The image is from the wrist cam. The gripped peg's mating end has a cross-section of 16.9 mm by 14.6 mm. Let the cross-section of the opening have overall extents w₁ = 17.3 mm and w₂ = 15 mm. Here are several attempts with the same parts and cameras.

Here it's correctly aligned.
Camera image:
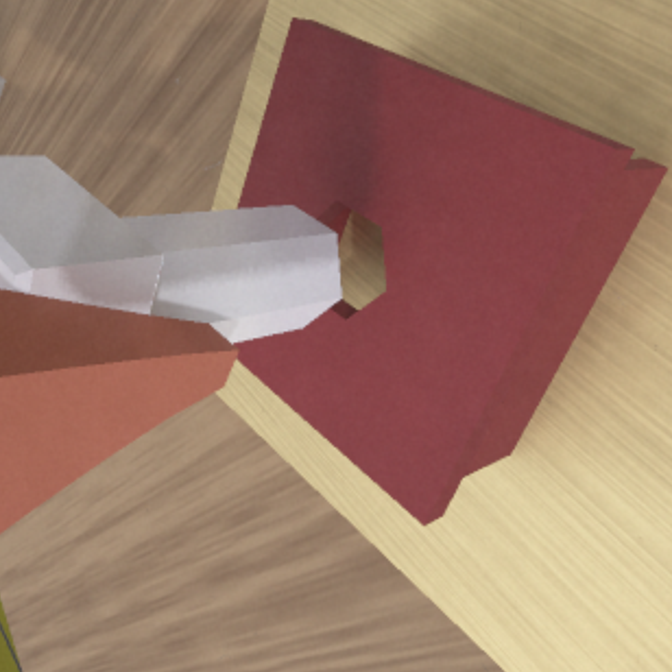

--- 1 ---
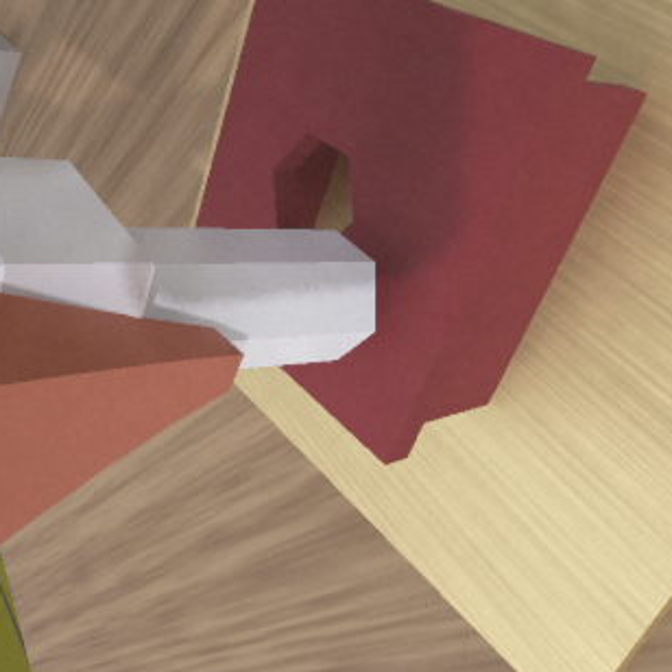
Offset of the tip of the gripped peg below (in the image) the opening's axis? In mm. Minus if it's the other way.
13.8
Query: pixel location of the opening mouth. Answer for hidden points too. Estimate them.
(310,194)
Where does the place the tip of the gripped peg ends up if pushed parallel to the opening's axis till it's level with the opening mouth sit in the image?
(359,291)
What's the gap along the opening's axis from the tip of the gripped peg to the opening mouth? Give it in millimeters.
4.5 mm
